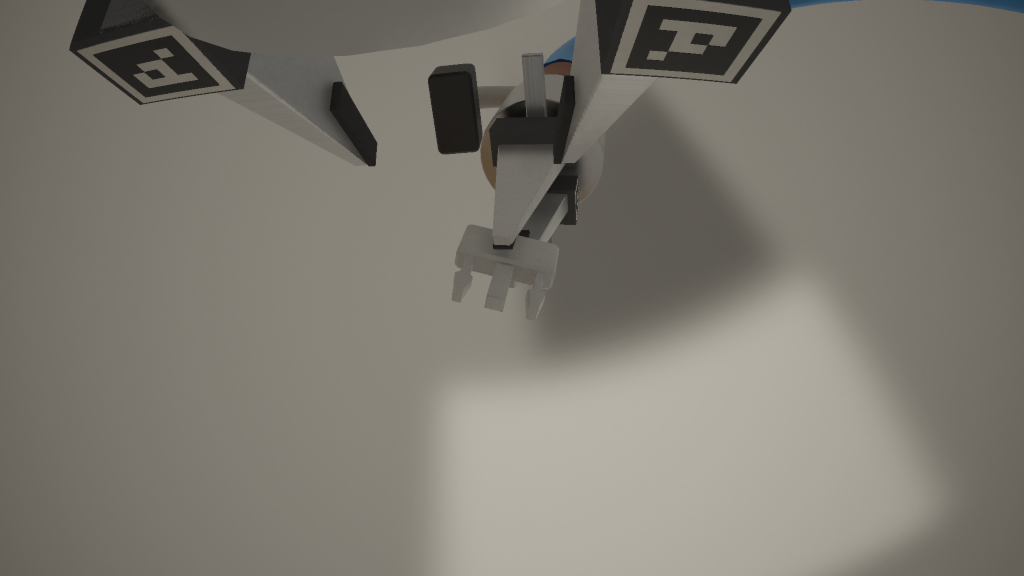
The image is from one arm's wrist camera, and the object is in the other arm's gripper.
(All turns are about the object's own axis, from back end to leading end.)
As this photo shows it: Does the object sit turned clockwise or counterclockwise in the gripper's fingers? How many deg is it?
clockwise, 16 degrees

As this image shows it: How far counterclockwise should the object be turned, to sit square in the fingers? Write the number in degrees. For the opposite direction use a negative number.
16

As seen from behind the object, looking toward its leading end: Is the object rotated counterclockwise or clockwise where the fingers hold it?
counterclockwise
